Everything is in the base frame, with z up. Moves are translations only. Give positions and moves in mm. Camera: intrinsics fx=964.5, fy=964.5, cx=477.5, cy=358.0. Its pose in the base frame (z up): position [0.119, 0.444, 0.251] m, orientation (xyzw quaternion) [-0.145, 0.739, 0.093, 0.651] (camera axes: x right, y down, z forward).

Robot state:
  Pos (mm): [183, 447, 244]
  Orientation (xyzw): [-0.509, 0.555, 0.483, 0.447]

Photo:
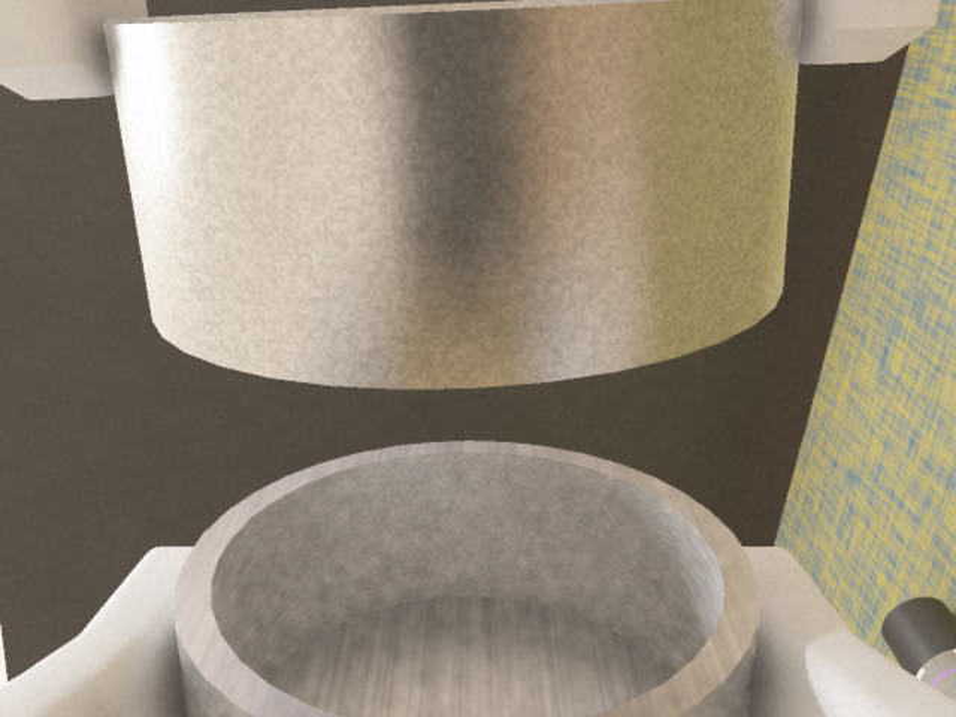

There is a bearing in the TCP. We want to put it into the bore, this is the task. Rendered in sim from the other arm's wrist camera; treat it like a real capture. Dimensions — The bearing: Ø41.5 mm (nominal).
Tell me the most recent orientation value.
[-0.509, 0.555, 0.483, 0.447]
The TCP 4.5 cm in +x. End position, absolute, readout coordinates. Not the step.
[228, 447, 244]
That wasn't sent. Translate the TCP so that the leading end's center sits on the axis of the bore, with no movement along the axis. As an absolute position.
[189, 447, 243]
